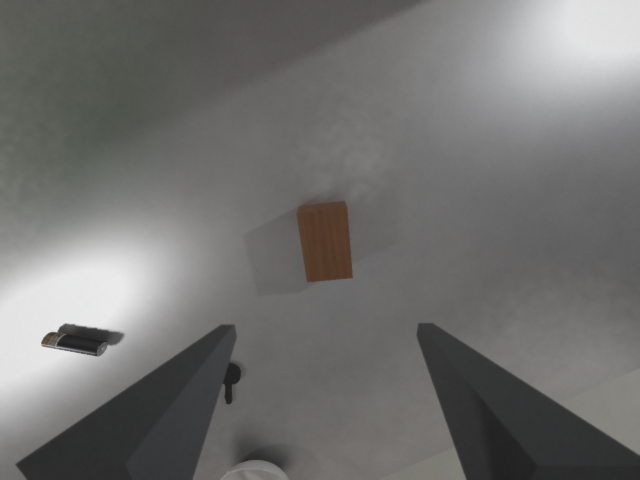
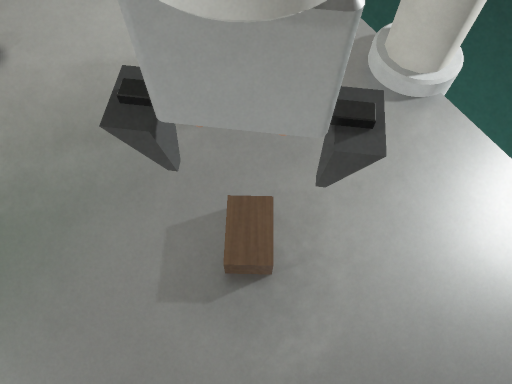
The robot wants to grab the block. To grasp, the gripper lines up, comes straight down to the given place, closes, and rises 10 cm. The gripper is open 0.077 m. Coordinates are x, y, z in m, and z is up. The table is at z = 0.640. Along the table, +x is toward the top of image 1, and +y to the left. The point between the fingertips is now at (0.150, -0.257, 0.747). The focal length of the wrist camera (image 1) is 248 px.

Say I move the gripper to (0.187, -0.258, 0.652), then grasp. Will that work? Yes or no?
No

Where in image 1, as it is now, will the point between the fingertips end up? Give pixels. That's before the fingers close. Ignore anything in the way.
(327, 198)

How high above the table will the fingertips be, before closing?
0.012 m
